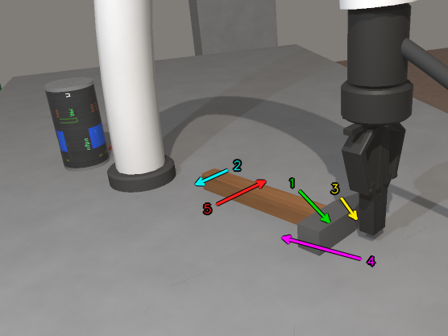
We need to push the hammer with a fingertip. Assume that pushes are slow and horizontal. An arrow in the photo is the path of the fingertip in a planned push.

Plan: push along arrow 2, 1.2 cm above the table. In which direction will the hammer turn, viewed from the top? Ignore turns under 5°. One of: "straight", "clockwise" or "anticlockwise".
anticlockwise
